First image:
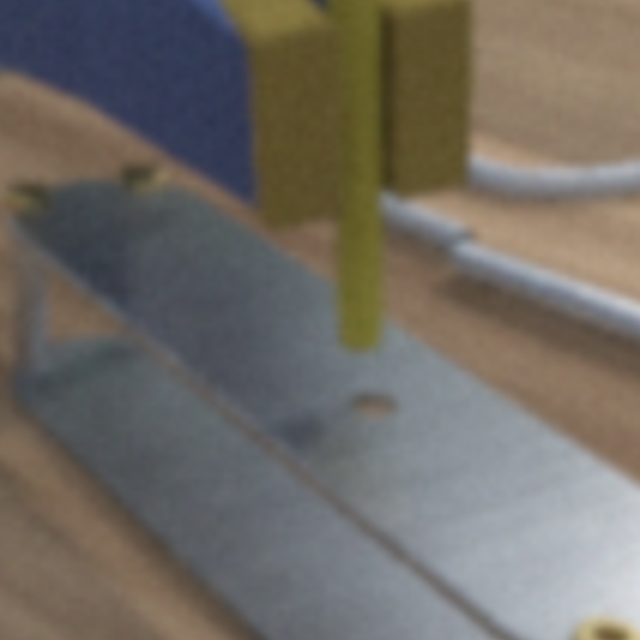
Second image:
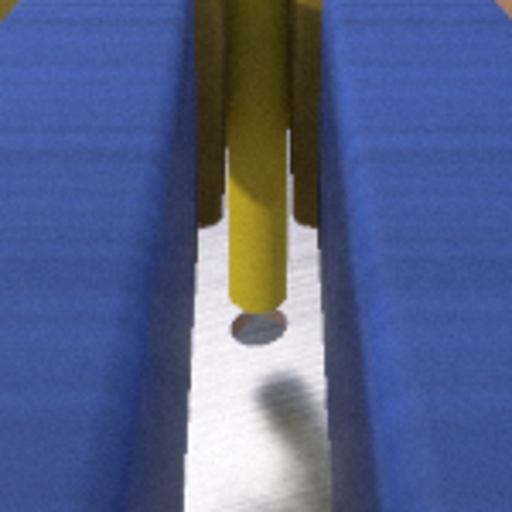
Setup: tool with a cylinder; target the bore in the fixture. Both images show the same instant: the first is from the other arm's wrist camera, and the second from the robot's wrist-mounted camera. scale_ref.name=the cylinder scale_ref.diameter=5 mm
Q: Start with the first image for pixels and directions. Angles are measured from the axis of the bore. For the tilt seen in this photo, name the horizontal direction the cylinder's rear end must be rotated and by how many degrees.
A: Right, 5.8°

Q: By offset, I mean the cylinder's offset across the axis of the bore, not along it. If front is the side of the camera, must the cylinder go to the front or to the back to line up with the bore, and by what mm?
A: To the front, 2.6 mm.

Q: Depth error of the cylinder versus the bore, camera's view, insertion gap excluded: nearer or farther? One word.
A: farther

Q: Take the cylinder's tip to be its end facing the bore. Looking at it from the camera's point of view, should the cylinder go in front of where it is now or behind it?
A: front

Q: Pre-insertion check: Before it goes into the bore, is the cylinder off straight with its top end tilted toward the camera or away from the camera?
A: Its top end is tilted 7.1° toward the camera.

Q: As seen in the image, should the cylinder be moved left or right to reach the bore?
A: Right
